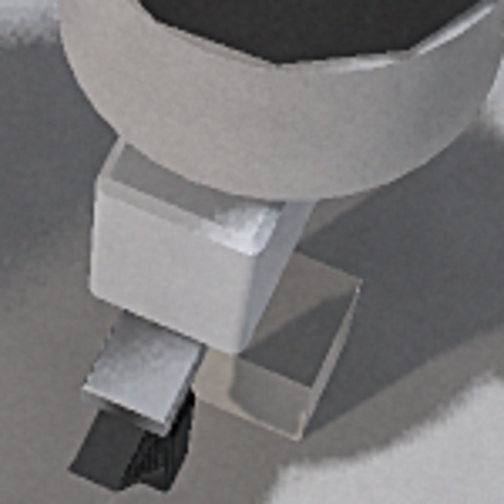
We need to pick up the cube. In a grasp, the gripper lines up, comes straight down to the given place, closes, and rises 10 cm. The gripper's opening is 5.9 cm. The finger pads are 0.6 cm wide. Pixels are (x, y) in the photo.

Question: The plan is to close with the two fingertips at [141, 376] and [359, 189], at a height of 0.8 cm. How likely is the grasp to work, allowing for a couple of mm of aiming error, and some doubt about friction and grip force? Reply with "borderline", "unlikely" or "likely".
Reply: borderline
